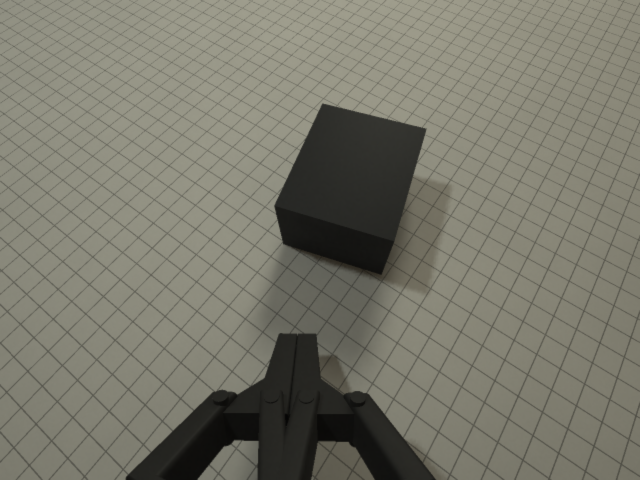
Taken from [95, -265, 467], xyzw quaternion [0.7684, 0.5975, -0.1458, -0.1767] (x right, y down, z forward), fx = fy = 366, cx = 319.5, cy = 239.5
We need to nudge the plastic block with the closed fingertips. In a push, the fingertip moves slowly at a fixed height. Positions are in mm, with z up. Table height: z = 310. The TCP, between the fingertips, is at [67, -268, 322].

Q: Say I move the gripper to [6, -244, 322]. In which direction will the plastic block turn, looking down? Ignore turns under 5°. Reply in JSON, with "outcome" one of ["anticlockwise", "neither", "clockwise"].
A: {"outcome": "clockwise"}

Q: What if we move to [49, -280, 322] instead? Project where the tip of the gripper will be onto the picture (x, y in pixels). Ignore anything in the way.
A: [261, 309]

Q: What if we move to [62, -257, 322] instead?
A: [322, 326]

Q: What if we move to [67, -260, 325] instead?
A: [319, 338]

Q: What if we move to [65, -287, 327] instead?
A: [246, 350]
